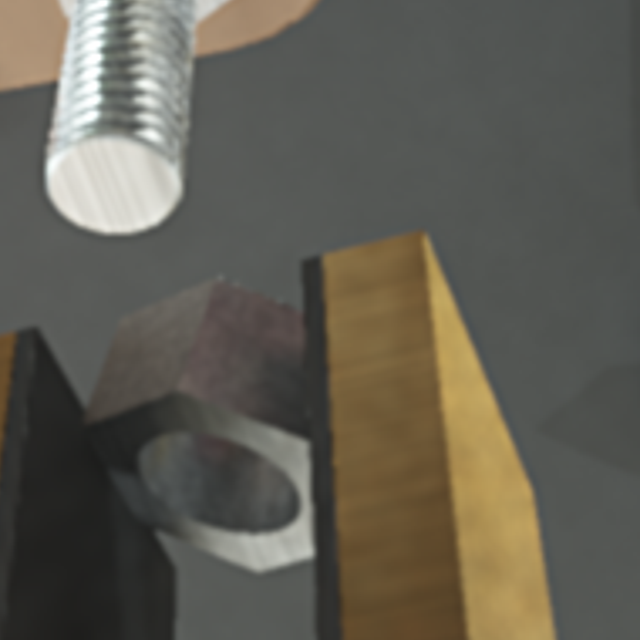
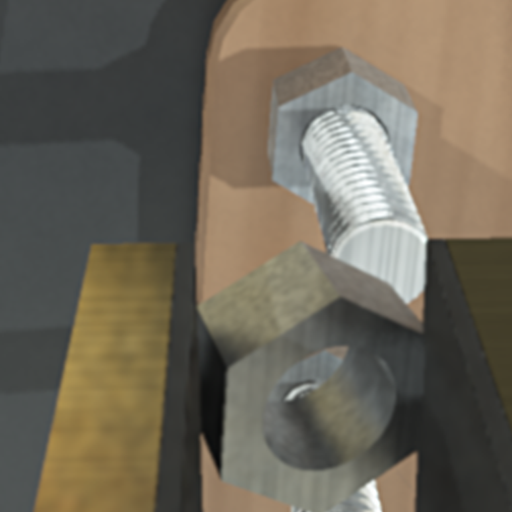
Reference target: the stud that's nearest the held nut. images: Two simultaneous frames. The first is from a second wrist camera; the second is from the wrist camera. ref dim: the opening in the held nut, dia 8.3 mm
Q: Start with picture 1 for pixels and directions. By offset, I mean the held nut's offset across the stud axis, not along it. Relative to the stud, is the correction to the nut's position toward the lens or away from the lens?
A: Away from the lens
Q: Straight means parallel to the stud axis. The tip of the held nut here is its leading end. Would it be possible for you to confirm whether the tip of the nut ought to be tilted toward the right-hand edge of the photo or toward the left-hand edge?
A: It ought to be tilted toward the left-hand edge.
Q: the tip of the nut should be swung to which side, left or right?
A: left
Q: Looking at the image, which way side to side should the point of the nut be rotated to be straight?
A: Left
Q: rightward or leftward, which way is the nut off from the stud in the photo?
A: rightward
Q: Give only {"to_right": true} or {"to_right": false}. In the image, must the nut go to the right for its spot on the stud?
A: {"to_right": false}
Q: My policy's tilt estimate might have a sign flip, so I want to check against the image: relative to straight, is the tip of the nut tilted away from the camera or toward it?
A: The tip is tilted toward the camera.
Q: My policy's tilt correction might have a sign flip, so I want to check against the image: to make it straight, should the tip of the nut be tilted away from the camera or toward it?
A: The tip should be tilted away from the camera.
